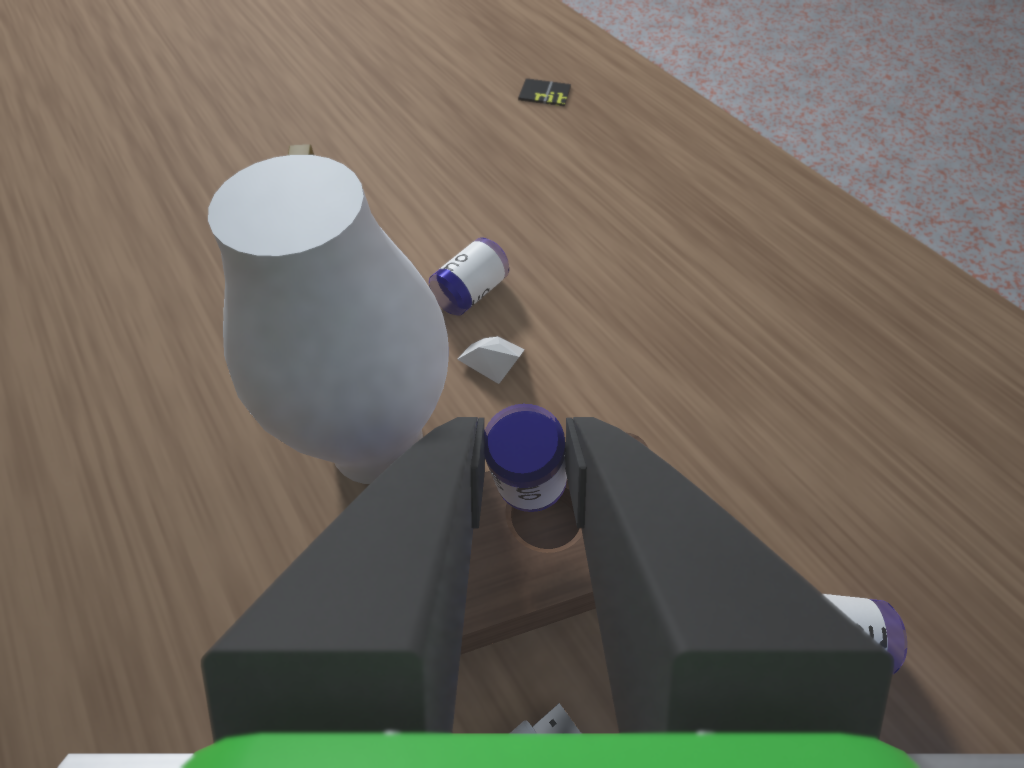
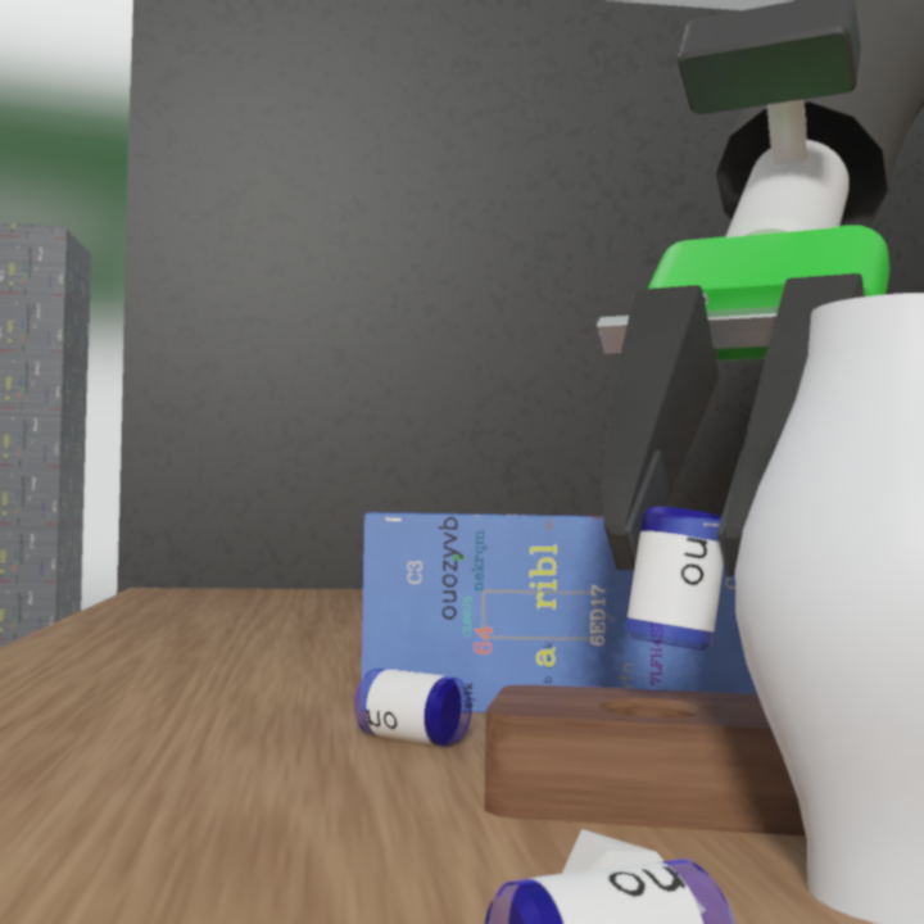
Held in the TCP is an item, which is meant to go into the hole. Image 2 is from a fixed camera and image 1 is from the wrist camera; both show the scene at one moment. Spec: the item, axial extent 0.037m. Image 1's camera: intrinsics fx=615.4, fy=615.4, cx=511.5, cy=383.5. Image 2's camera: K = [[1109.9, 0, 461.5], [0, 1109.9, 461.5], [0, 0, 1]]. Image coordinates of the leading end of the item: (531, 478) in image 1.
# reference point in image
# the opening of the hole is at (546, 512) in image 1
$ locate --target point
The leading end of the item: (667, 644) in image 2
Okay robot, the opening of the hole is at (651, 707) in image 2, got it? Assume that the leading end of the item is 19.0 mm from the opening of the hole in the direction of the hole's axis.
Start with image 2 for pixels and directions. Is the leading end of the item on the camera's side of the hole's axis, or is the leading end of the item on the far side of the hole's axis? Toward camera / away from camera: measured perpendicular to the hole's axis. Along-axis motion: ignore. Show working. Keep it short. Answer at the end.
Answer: Image 2: lower end at (667, 644), hole at (651, 707)
Image 1: lower end at (531, 478), hole at (546, 512)
Let g be the gap along the axis, d the offset away from image 2's camera, and s the offset to the right in image 2
s ≈ 4.4 mm
In image 2 it looks 17.7 mm out along the axis: 0.98 g + 0.18 d = 17.7
In image 1 it looks 10.4 mm out along the axis: 0.38 g - 0.84 d - 0.39 s = 10.4
Solving: g = 19.1 mm, d = -5.8 mm
=> Camera's side

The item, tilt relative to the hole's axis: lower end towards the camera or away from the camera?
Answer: Towards

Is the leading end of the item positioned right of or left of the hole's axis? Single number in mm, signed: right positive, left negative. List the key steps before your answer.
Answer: Lower end at (667, 644), hole at (651, 707)
Gap along the axis ≈ 19.0 mm
Pushed straight in, it lands at (666, 712)
Its miss has a component of 15.7 px right
Scale that way ≈ 3.58 px/mm
Offset = 15.7 / 3.58 = 4.4 mm
=> 4.4
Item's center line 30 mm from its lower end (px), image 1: (524, 448)
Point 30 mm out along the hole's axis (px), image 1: (551, 475)
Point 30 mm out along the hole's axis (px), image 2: (652, 602)
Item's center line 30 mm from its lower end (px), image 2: (682, 539)
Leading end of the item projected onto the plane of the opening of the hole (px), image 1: (530, 500)

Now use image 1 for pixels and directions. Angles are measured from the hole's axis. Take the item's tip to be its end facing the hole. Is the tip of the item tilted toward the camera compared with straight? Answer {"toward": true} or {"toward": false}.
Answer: {"toward": false}

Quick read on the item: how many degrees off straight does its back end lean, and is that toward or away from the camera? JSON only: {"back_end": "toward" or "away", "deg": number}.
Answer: {"back_end": "toward", "deg": 9}
